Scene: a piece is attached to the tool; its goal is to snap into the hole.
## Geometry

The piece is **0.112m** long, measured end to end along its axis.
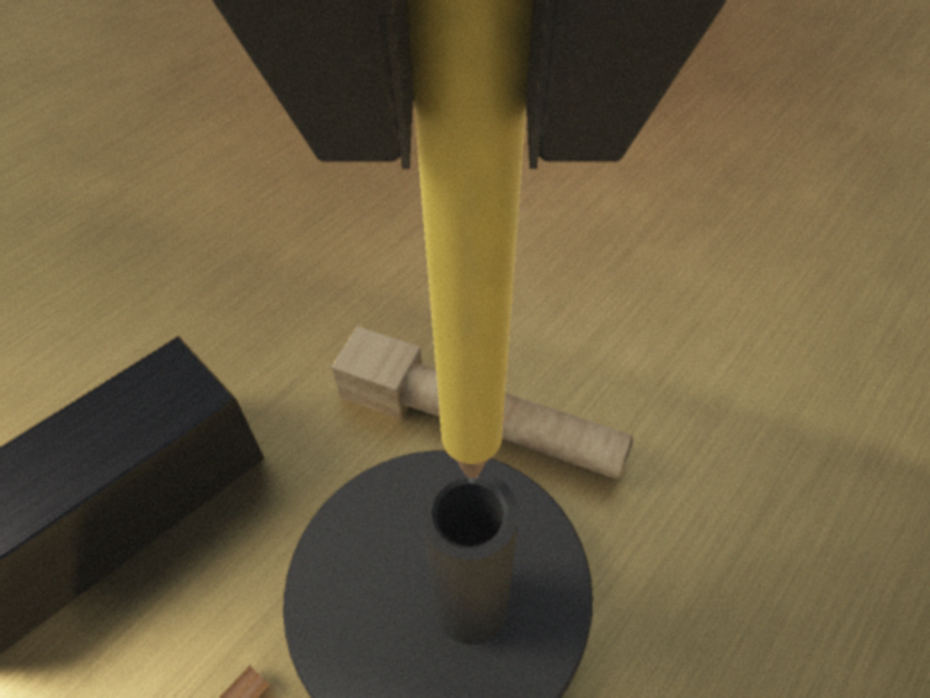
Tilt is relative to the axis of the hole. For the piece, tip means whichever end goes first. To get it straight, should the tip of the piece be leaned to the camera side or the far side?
Lean it 4.3° to the camera side.
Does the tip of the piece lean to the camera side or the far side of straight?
It leans to the far side, by 4.3°.
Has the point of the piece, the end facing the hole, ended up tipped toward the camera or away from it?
Away from it
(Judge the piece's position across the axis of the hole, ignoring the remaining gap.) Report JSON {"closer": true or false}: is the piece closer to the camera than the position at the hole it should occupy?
{"closer": false}
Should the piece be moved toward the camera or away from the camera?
toward the camera
